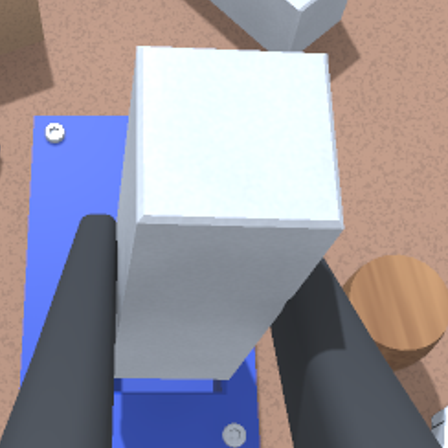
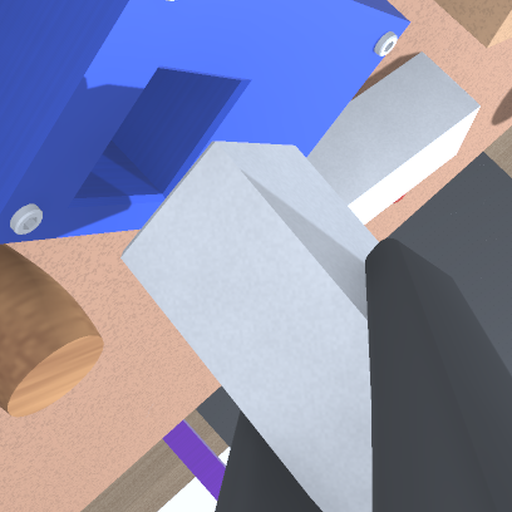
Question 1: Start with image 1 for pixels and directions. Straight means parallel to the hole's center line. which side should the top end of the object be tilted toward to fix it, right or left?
left
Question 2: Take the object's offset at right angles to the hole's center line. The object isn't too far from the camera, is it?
No, it isn't.
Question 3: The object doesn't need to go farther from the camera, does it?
Yes, it does.
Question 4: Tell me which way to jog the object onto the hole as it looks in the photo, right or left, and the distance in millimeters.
Left, 1 millimeter
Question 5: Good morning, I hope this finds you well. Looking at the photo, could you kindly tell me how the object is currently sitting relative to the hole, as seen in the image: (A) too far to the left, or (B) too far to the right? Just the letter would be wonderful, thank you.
B
